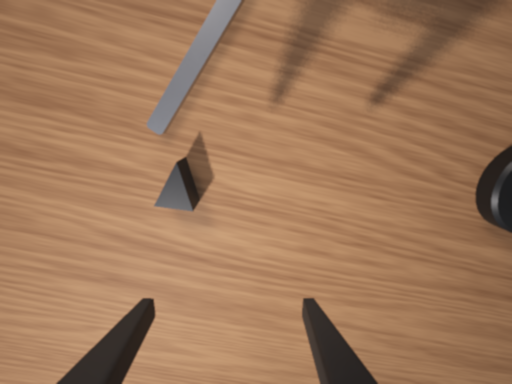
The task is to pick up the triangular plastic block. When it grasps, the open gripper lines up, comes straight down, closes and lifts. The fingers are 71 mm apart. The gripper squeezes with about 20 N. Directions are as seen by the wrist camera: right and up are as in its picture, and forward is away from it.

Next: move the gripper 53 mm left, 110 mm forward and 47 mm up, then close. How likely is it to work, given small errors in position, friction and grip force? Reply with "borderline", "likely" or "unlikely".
likely
